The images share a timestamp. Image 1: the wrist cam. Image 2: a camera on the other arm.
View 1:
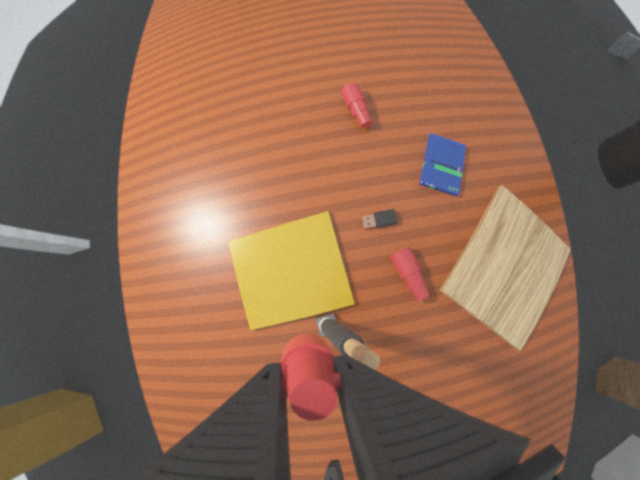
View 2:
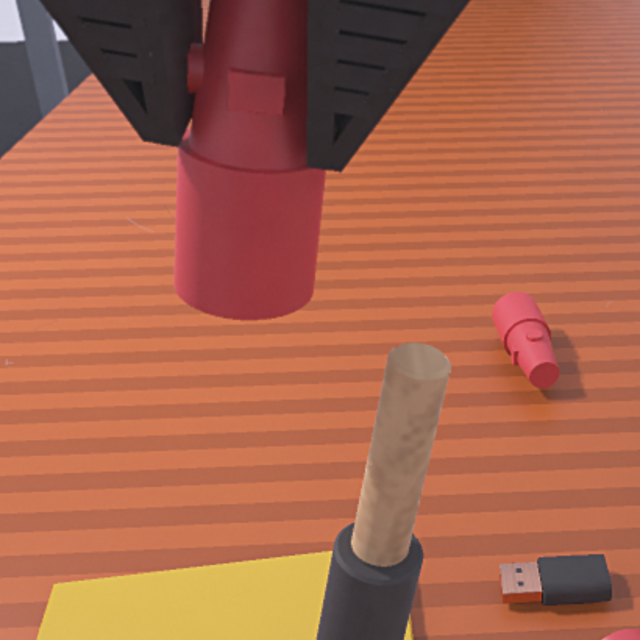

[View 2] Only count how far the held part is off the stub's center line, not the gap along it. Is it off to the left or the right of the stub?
left
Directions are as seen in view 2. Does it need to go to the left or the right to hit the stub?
right
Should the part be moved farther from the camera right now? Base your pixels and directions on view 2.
No
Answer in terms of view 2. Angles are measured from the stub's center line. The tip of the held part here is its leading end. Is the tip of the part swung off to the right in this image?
Yes.
